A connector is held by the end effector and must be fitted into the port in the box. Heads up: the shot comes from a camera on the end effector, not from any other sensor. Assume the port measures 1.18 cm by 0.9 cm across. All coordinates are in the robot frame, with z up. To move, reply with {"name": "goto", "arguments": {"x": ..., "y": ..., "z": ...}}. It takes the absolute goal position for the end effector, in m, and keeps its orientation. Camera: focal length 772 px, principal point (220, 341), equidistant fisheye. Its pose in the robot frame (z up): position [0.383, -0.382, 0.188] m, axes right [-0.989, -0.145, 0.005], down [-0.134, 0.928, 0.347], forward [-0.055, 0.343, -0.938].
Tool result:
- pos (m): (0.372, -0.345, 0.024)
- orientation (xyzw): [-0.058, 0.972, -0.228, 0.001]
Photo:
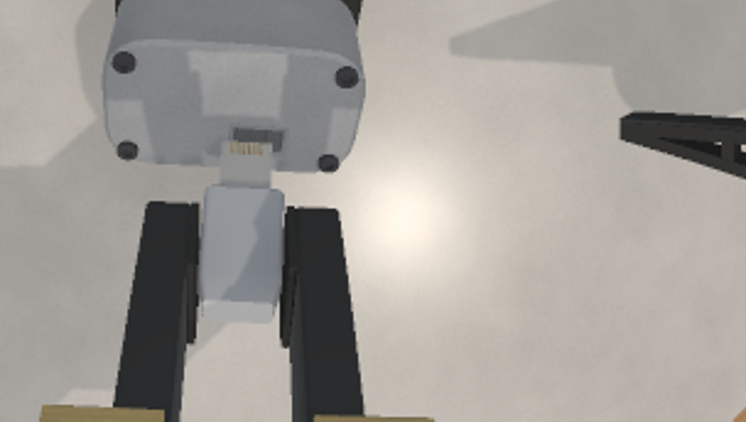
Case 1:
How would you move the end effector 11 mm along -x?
{"name": "goto", "arguments": {"x": 0.361, "y": -0.345, "z": 0.024}}

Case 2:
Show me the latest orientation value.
[-0.058, 0.972, -0.228, 0.001]

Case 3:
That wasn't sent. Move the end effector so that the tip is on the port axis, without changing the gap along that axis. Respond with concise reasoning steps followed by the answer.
Now at (0.372, -0.345, 0.024)
Move by (-0.002, -0.001, 0.001)
x: 0.372 - 0.002 = 0.370
y: -0.345 - 0.001 = -0.346
z: 0.024 + 0.001 = 0.025
Answer: {"name": "goto", "arguments": {"x": 0.370, "y": -0.346, "z": 0.025}}
